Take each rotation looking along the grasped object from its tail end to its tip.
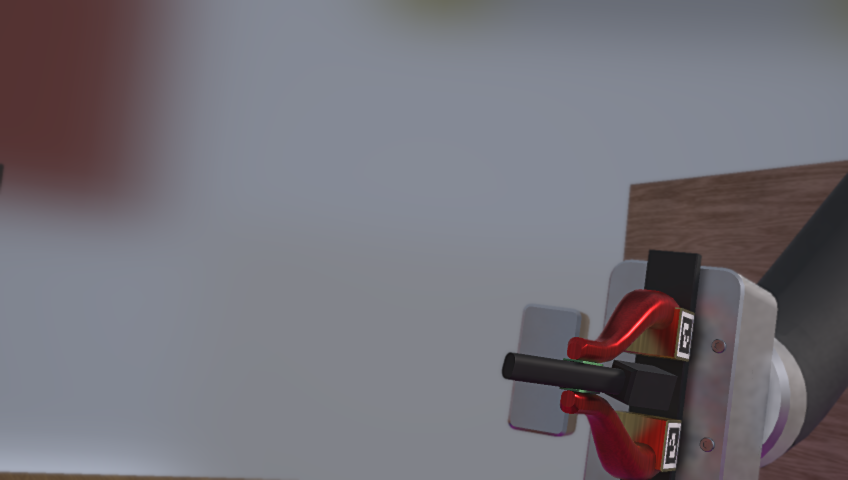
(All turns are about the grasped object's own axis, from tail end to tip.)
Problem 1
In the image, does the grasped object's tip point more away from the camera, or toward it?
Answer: Toward
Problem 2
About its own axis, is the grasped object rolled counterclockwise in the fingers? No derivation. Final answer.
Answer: Yes
